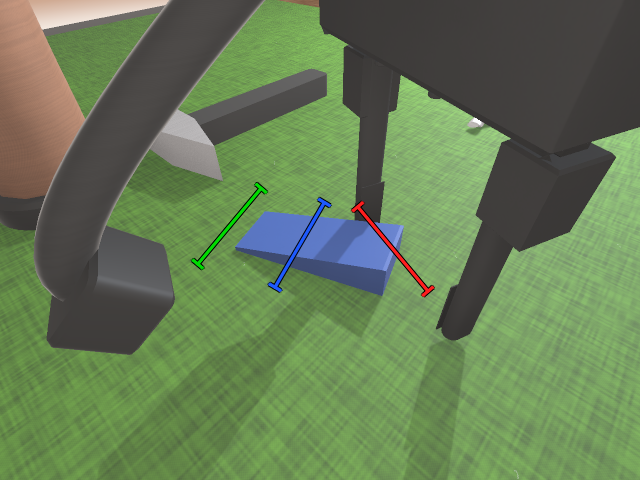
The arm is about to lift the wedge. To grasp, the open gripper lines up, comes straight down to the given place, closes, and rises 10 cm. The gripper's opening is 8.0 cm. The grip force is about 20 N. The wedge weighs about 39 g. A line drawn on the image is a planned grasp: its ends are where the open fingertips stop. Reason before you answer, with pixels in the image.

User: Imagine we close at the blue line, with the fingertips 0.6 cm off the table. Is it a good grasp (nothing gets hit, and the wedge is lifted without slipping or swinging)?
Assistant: Open fingertips: (275, 287) and (324, 202)
Way in: clear.
The fingers overlap it by 0.6 cm from their tips.
Width at the pads: 3.8 cm
Once gripped, the pads press on it head-on.
Weight: about 39 g
Center of mass: (334, 247), 2.1 cm horizontally from the middle of where it's gripped
The pads can hold that.
Answer: Yes
